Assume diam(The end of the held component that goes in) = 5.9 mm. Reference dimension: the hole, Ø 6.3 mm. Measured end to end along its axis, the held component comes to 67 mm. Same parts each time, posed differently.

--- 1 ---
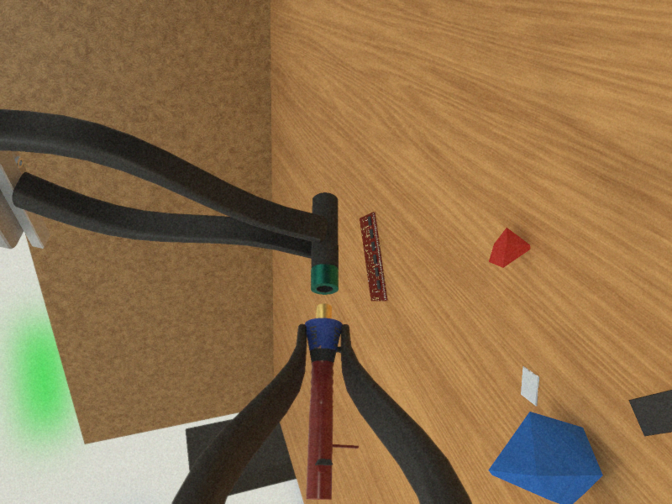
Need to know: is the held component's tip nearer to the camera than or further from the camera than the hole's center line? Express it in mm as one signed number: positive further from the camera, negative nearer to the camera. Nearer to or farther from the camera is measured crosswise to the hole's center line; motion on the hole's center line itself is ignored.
-2.2
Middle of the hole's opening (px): (324, 289)

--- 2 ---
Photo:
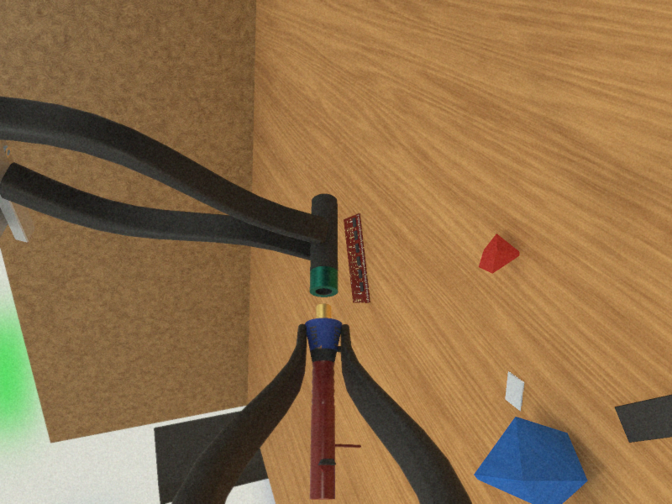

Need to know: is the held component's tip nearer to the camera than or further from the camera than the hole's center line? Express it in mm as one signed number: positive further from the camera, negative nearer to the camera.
0.0
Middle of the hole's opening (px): (323, 291)

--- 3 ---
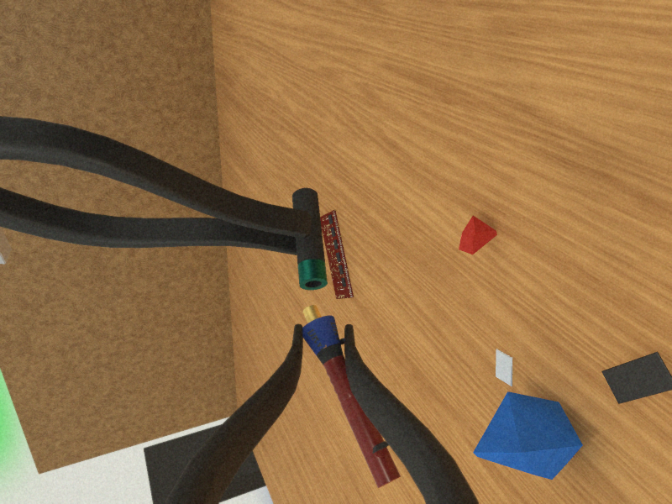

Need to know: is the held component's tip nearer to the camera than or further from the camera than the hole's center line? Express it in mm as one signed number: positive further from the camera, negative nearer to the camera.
0.0
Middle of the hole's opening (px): (313, 284)

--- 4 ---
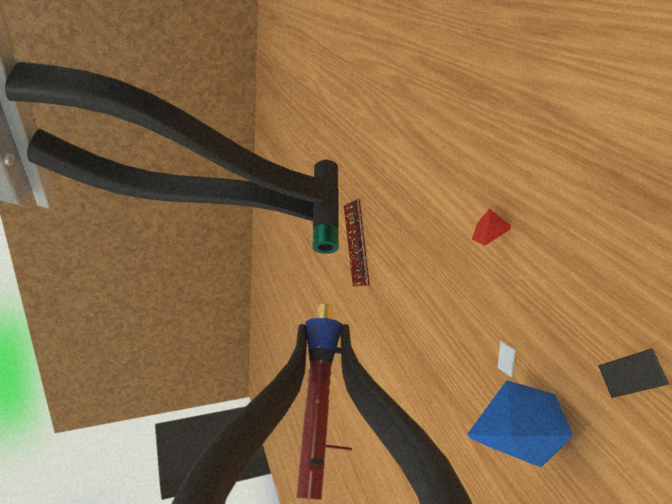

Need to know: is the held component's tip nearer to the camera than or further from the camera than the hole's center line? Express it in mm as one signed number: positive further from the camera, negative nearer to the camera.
-7.0
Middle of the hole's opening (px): (325, 247)

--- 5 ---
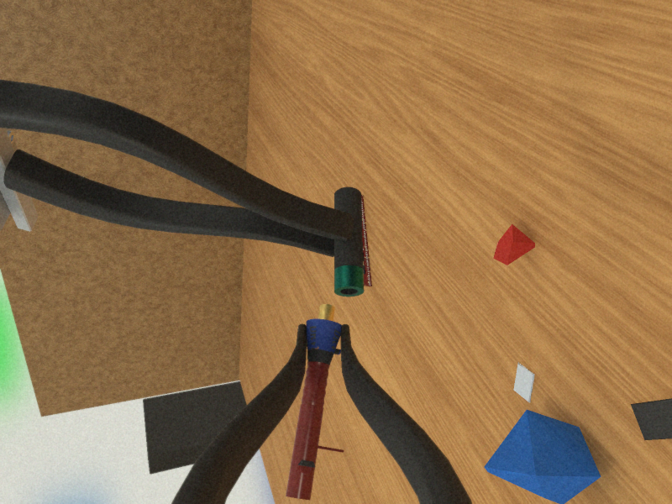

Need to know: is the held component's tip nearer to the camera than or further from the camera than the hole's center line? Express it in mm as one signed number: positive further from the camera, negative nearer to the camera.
+6.9
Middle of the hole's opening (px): (349, 291)

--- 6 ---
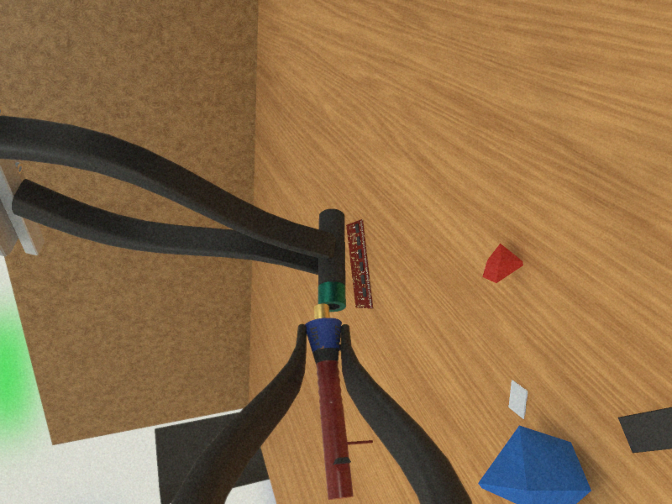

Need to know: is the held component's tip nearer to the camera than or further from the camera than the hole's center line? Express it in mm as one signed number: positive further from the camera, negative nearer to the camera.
-5.0
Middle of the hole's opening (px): (331, 306)

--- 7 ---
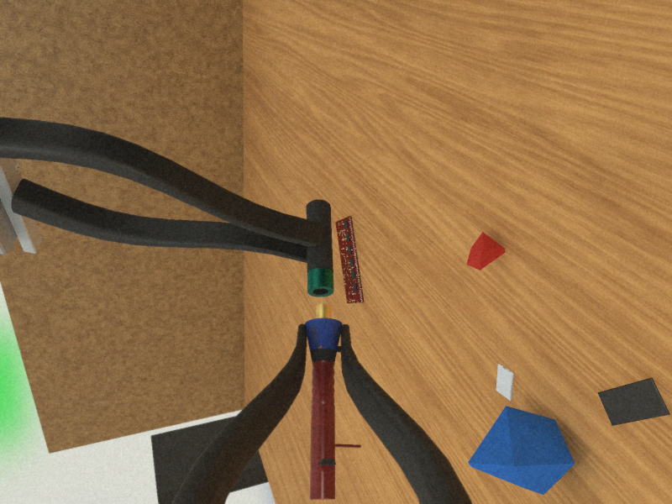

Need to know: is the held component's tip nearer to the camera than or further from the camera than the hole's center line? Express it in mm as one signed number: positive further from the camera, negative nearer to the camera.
-12.2
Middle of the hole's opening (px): (320, 291)

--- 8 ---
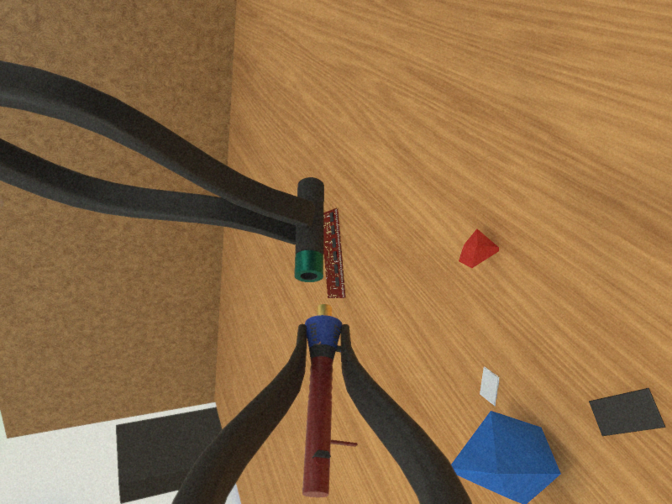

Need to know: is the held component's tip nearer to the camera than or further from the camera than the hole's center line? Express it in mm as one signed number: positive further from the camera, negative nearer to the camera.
+8.3
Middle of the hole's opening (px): (308, 276)
